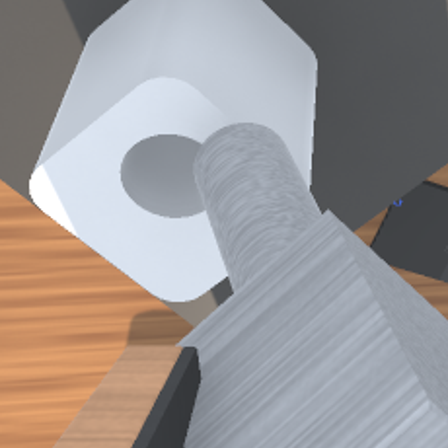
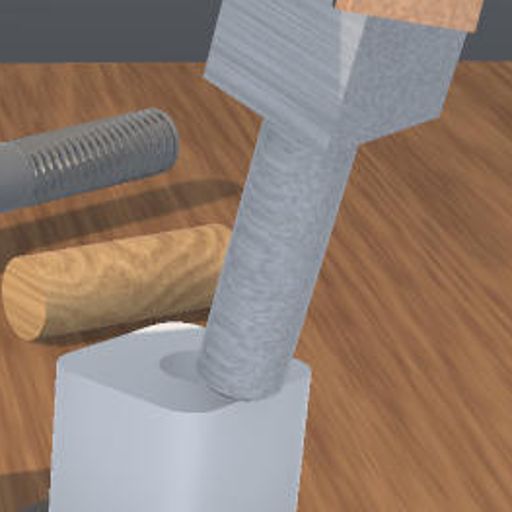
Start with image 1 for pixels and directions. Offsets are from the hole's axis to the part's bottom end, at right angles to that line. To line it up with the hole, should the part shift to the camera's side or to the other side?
the other side
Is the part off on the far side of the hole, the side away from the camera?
No
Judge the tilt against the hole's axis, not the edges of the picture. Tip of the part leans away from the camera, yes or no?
Yes
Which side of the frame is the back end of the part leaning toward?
Right
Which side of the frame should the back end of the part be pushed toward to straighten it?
Left
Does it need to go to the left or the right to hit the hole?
left
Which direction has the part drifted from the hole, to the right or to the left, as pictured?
It has drifted to the right.
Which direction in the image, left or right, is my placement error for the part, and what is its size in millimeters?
Right, 10.0 mm
